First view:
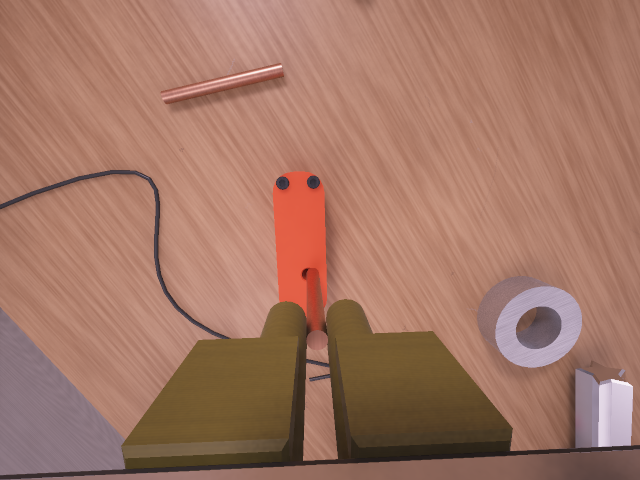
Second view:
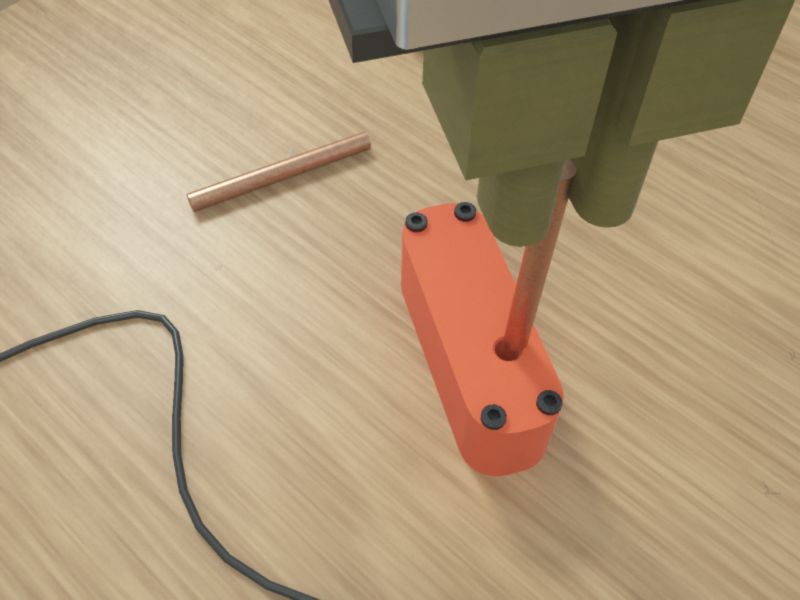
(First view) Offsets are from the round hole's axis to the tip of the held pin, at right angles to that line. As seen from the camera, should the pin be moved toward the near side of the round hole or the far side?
far
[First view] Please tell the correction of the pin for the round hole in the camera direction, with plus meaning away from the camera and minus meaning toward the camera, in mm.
+1 mm
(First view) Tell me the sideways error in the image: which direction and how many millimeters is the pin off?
Right, 2 mm
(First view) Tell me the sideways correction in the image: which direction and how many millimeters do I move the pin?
Left, 2 mm
